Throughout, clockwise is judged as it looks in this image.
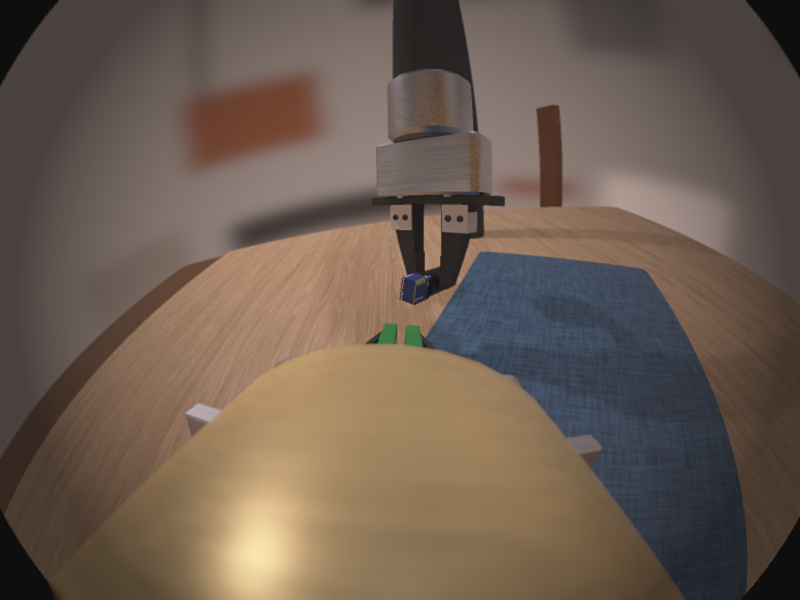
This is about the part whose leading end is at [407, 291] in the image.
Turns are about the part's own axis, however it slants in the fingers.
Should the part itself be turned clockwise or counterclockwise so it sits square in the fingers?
counterclockwise
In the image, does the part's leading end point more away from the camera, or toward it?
toward
